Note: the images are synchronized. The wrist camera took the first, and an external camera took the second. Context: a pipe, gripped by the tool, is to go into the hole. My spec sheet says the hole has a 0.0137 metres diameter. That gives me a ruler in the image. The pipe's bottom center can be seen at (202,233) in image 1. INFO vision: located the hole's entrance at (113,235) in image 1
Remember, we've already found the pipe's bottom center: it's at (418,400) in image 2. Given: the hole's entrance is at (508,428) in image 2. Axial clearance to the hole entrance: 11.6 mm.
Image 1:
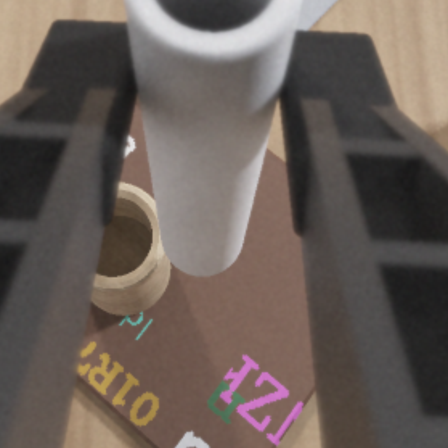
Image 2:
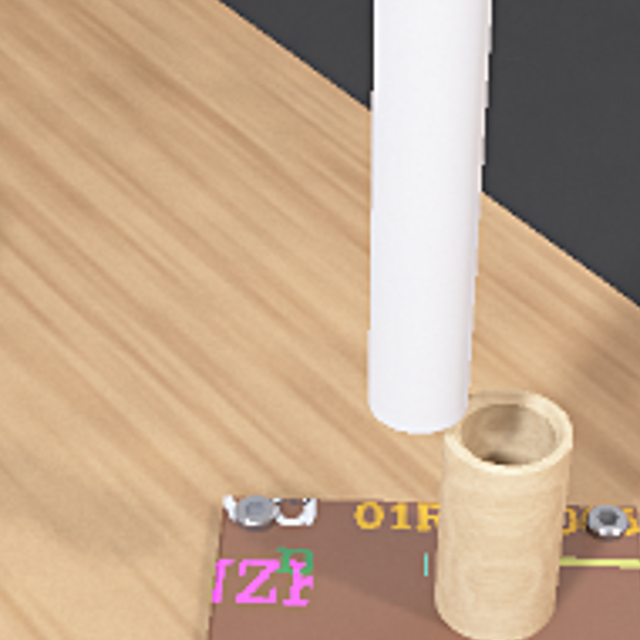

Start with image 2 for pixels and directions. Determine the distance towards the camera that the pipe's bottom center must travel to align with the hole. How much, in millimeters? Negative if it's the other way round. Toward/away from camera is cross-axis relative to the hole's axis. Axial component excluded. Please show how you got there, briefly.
Bottom at (418,400), hole at (508,428)
Gap along the axis ≈ 11.6 mm
Pushed straight in, it lands at (416,464)
Its miss has a component of 41.2 px towards the camera
Scale that way ≈ 4.72 px/mm
Offset = 41.2 / 4.72 = 8.7 mm
Answer: -8.7

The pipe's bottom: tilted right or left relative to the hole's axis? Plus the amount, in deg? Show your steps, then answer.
Bottom at (418,400)
50 mm back along its center line: (430,75)
If it were straight, that would be at (430,75)
The difference has a component of 0.0 px left
At about 8.53 px/mm, that's 0.0 / 8.53 = 0.0 mm
Its top leans asin(0.0 / 50) = 0° that way
Answer: 0°

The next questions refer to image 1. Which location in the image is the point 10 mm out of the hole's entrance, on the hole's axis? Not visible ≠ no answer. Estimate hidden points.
(108,223)

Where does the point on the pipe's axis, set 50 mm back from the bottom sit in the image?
(205,152)

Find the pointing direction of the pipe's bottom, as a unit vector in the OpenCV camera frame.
[0.02, 0.43, 0.90]

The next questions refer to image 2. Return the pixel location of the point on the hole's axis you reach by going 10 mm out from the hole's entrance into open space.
(512,374)

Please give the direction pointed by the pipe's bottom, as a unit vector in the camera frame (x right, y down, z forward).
[-0.05, 0.74, 0.67]

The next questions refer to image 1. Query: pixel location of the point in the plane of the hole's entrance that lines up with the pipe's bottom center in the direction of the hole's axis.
(201,246)

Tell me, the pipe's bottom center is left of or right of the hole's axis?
right

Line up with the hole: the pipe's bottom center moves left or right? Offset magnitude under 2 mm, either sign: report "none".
left
